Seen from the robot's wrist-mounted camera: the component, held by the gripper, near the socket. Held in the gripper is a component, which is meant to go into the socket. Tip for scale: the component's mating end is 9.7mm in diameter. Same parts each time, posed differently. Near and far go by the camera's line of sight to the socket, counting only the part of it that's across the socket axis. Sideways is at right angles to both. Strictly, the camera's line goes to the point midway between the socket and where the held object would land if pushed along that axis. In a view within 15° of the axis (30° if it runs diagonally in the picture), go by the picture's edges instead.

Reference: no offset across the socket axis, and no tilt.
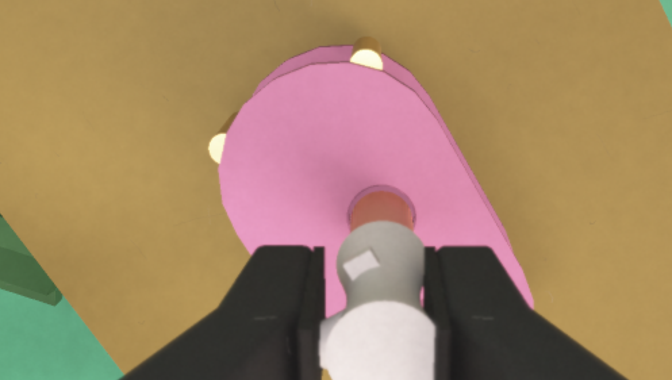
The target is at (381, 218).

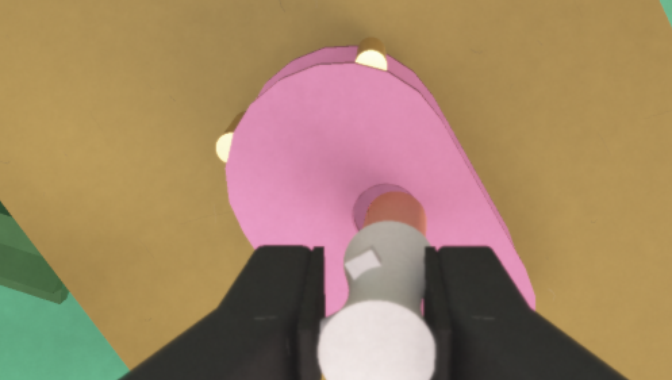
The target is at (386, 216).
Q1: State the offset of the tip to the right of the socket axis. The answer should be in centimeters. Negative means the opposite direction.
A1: 0.2
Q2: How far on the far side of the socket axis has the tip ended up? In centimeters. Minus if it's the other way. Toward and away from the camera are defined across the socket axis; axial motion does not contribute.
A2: 0.0
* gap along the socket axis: 0.3 cm

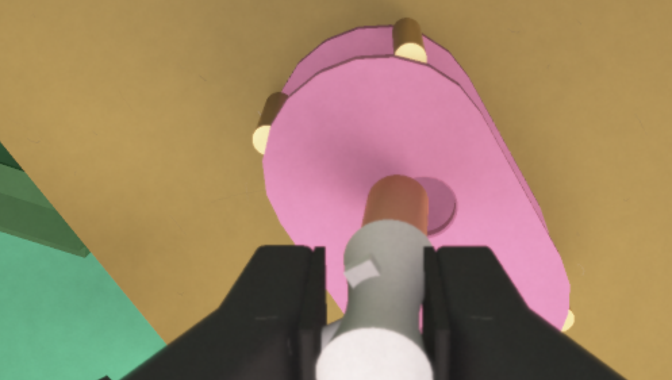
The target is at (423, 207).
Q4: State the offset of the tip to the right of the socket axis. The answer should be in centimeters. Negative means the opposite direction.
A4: -0.4
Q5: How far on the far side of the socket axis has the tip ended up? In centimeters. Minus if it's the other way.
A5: -0.3
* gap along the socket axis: 0.3 cm

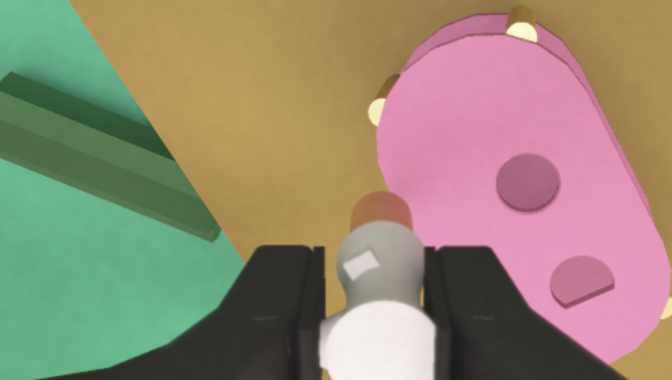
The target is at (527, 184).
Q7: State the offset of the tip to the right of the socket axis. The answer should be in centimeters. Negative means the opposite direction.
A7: -2.2
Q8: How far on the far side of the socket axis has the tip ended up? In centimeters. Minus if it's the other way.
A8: 0.6
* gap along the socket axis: 1.2 cm

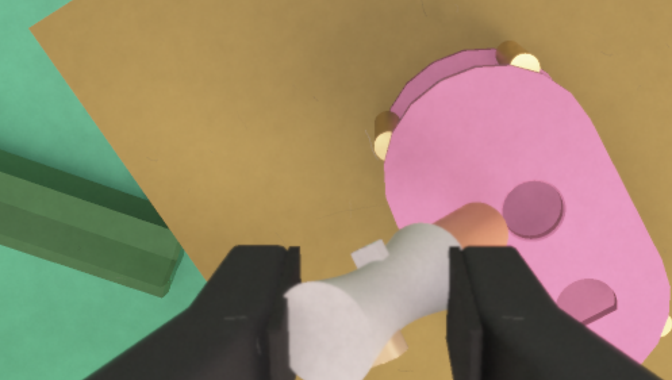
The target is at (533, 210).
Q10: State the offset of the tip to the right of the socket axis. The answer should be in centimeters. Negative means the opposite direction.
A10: -0.9
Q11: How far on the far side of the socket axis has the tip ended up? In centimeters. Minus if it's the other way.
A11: -0.5
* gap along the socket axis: 1.3 cm

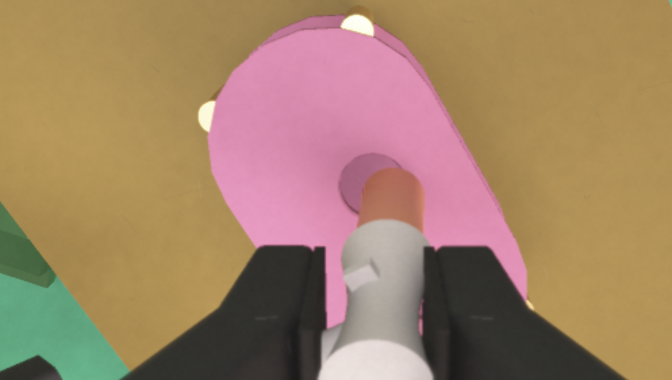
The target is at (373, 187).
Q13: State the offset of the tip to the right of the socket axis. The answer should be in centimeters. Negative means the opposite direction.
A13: 0.3
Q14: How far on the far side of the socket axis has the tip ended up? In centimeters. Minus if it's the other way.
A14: 0.1
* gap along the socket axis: 0.1 cm

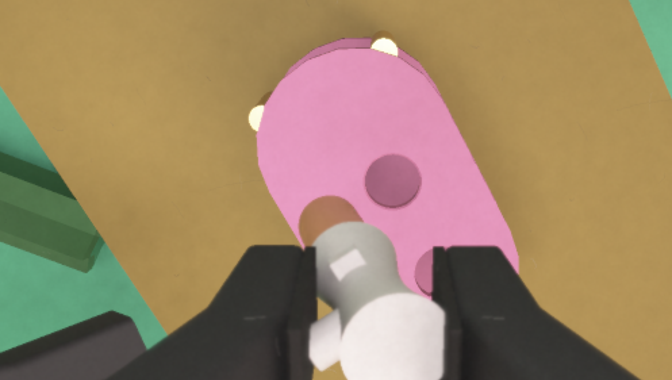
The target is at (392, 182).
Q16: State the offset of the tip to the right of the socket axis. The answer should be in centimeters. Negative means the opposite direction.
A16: -1.1
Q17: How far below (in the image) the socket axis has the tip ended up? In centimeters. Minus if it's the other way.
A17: 0.0
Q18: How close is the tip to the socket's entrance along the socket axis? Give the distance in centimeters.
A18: Hard to tell when looking along the axis: roughly 1.6 to 3.4 cm. A side view would help.

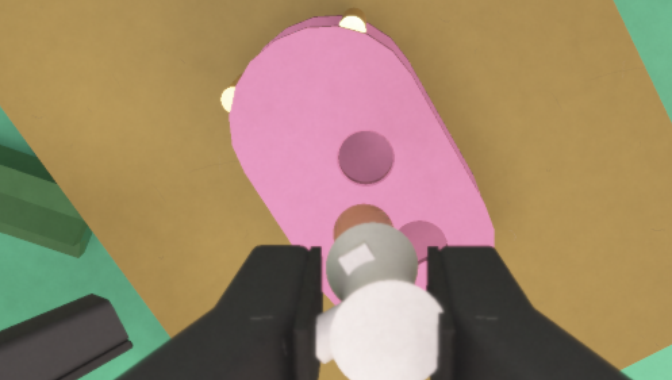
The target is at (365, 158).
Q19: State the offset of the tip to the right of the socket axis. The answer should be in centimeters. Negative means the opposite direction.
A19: 0.0
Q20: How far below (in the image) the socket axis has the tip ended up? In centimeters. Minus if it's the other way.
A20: 0.5
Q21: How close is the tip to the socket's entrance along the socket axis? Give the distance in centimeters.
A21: Hard to tell when looking along the axis: roughly 1.9 to 3.7 cm. A side view would help.
